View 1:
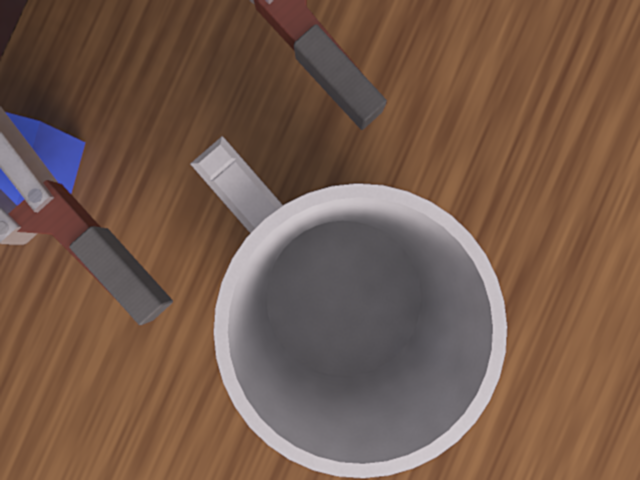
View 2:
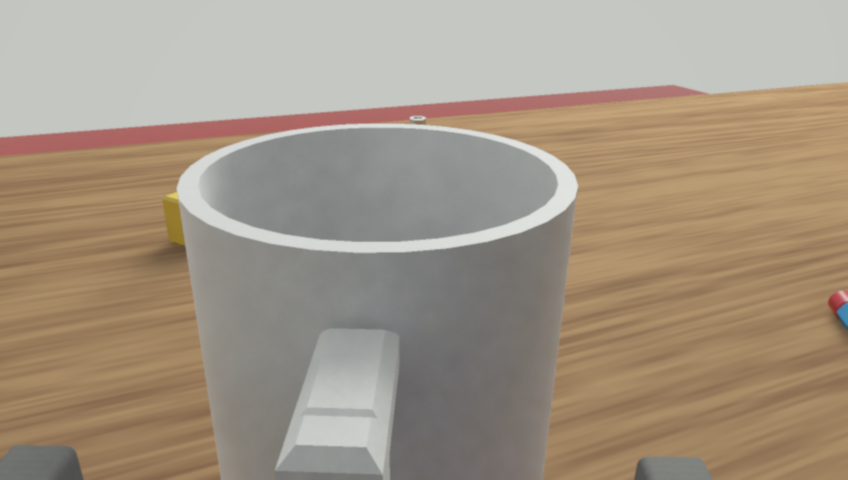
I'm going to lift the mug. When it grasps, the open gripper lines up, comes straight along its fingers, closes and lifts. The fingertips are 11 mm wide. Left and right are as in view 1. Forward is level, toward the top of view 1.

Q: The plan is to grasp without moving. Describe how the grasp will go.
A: It's held firmly, and lifts cleanly.
